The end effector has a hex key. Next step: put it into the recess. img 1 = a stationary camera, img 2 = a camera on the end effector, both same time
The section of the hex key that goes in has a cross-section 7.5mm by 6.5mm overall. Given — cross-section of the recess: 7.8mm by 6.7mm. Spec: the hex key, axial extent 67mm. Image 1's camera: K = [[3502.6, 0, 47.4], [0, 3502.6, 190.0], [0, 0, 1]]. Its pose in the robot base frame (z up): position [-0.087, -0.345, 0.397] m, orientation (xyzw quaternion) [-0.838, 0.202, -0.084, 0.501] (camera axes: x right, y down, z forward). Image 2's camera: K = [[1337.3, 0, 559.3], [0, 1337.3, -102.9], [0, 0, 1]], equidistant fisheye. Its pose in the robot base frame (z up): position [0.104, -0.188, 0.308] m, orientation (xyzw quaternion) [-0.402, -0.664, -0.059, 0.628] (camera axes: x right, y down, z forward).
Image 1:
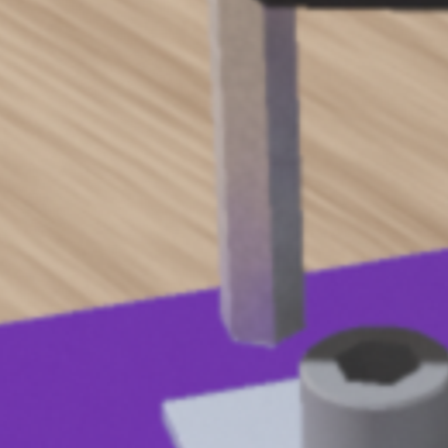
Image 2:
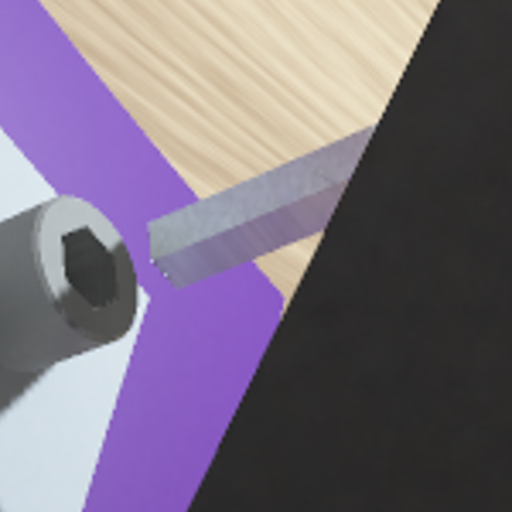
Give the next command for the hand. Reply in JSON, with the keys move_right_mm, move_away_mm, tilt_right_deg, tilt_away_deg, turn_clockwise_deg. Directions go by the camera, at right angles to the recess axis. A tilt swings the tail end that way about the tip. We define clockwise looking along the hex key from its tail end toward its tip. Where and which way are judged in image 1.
{"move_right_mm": 9.6, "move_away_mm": -4.2, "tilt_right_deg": 0, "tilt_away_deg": 0, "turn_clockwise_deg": -1}
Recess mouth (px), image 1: (377, 363)
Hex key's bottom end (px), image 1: (263, 327)
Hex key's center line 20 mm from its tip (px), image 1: (256, 121)
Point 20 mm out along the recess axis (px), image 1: (373, 155)
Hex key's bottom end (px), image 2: (169, 253)
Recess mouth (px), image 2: (90, 267)
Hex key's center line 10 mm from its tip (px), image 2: (257, 216)
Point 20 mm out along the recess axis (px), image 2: (279, 187)
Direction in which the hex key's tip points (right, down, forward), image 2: [-0.88, 0.43, 0.20]
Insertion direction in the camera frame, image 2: [-0.88, 0.43, 0.20]
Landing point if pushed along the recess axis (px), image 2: (158, 257)
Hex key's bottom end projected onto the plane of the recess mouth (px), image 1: (264, 339)
